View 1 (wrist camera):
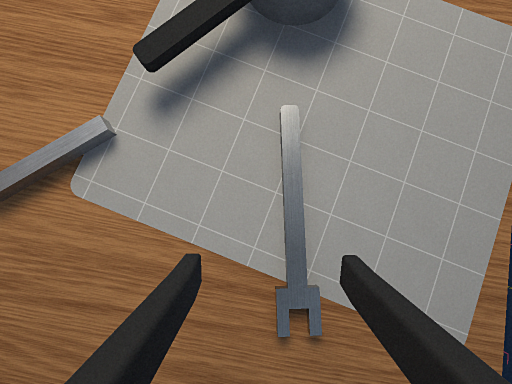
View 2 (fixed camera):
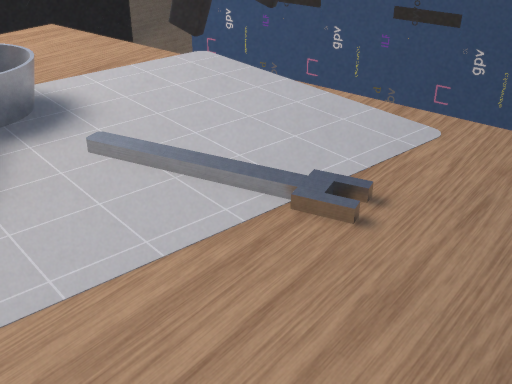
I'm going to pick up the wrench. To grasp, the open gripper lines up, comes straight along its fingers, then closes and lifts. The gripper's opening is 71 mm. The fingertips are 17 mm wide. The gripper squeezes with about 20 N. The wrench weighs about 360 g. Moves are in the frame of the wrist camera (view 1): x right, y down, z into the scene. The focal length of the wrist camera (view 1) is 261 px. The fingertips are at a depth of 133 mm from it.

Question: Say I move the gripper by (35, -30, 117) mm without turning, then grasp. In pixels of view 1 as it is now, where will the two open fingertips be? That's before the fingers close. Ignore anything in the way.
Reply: (263, 201) and (337, 202)

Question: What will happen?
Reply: It's held firmly, and lifts cleanly.
